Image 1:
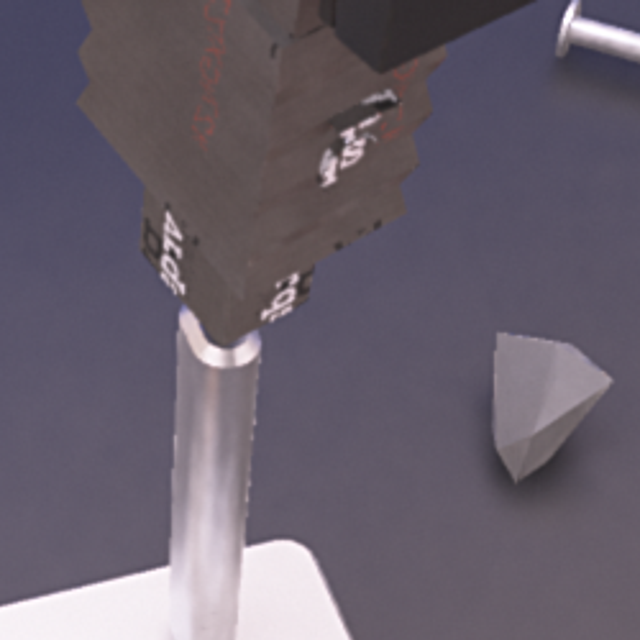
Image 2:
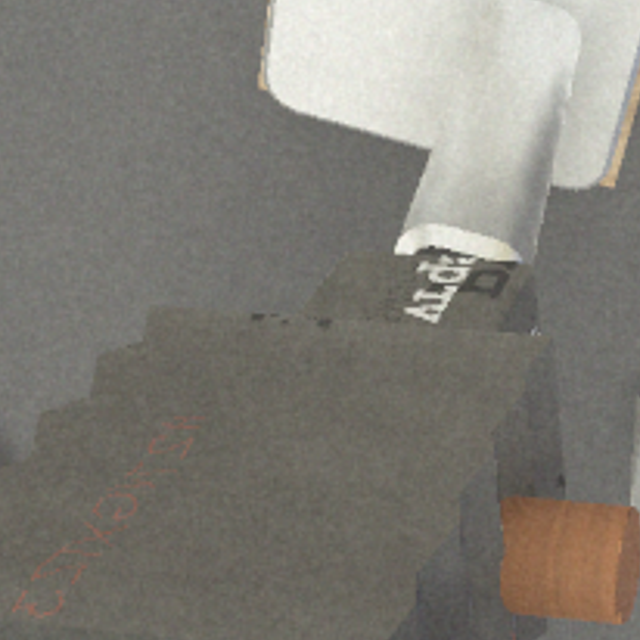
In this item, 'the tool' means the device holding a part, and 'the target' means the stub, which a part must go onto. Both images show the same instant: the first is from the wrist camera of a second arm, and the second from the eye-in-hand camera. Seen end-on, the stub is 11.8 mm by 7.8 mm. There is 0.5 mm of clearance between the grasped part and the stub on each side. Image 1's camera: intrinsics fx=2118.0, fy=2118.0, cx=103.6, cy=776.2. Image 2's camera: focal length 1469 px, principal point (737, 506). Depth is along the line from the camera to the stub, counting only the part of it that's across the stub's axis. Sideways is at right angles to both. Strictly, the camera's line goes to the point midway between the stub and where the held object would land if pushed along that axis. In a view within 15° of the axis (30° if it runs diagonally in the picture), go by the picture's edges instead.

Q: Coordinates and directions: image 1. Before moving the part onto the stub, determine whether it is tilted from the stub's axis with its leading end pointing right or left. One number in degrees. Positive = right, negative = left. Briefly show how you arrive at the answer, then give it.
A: Leading end at (223, 274)
30 mm back along its center line: (251, 77)
If it were straight, that would be at (237, 42)
The difference has a component of 16.0 px right
At about 10.47 px/mm, that's 16.0 / 10.47 = 1.5 mm
Its tail end leans asin(1.5 / 30) = 3° that way, so its leading end points left
So: -3
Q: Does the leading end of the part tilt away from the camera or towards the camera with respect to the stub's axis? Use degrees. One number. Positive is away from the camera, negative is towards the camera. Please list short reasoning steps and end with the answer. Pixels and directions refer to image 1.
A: Leading end at (223, 274)
30 mm back along its center line: (251, 77)
If it were straight, that would be at (237, 42)
The difference has a component of 30.5 px towards the camera
At about 6.87 px/mm, that's 30.5 / 6.87 = 4.4 mm
Its tail end leans asin(4.4 / 30) = 8° that way, so its leading end points away from the camera
So: 8
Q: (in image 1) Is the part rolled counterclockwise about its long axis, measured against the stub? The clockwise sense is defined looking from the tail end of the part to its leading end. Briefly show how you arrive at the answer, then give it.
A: Across its leading end, its midline runs from (178, 298) to (267, 249)
Matched to the stub, that would run from (170, 285) to (275, 262)
So it's rolled about 17° counterclockwise
So: Yes
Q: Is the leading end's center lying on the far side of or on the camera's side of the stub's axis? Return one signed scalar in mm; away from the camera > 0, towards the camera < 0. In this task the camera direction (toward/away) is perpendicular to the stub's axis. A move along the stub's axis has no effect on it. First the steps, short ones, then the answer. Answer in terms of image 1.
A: Image 1: leading end at (223, 274), stub at (220, 320)
Image 2: leading end at (447, 320), stub at (459, 278)
Let g be the gap along the axis, d the offset away from image 1's camera, and s the offset to the right in image 1
s ≈ 0.0 mm
In image 1 it looks 4.9 mm out along the axis: 0.71 g + 0.71 d = 4.9
In image 2 it looks 0.0 mm across the axis (right is positive): 0.95 d - 0.31 s = 0.0
Solving: g = 6.9 mm, d = 0.0 mm
So: 0.0
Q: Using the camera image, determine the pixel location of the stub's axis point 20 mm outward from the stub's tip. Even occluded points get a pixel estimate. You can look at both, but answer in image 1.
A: (228, 179)
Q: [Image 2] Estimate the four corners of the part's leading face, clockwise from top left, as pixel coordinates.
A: (344, 247), (534, 261), (545, 389), (365, 374)
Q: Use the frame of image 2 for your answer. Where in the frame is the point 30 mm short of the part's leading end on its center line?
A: (309, 533)
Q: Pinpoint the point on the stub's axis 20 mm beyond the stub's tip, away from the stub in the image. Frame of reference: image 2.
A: (420, 410)
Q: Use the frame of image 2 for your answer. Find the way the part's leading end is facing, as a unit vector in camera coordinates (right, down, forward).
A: [0.15, -0.58, 0.80]
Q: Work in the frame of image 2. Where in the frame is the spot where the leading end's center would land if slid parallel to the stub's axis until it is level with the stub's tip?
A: (459, 278)
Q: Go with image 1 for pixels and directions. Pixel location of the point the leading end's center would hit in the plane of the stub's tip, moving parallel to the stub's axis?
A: (220, 320)
